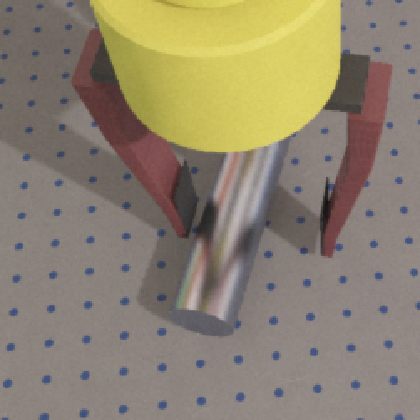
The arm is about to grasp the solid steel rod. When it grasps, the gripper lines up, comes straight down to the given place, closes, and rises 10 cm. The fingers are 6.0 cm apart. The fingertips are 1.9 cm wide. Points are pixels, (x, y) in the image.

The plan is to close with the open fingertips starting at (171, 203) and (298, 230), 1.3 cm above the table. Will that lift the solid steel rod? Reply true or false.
true
